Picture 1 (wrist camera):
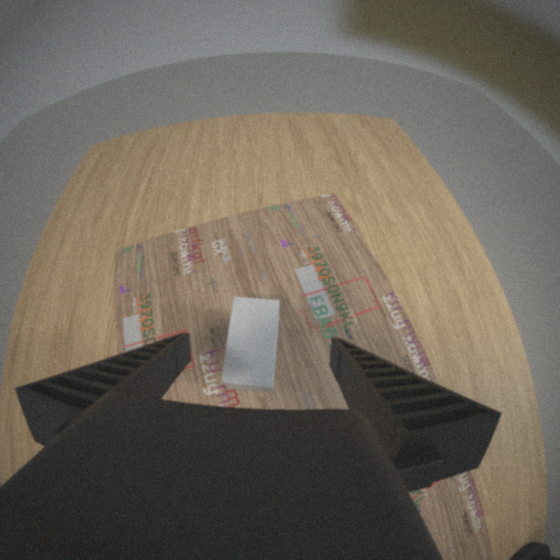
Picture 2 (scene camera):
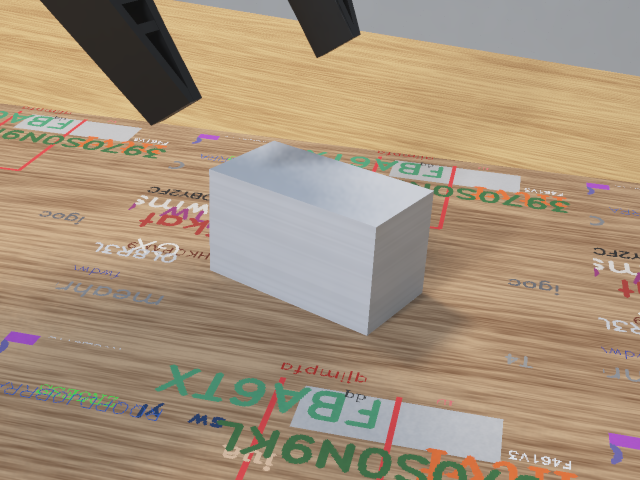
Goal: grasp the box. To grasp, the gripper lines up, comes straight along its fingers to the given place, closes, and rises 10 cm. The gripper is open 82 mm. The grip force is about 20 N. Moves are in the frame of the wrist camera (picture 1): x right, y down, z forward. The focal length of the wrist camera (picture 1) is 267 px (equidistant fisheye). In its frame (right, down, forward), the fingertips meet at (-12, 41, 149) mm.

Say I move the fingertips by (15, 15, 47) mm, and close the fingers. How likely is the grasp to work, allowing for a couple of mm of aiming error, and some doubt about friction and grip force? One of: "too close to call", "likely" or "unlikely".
too close to call

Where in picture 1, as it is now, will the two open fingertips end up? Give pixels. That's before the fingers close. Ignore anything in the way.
(230, 351) and (338, 353)

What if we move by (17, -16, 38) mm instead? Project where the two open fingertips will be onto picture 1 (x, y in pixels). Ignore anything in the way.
(229, 313) and (344, 315)

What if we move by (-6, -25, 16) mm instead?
(188, 302) and (317, 306)

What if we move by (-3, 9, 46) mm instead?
(207, 344) and (315, 347)

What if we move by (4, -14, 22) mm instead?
(205, 319) and (330, 322)
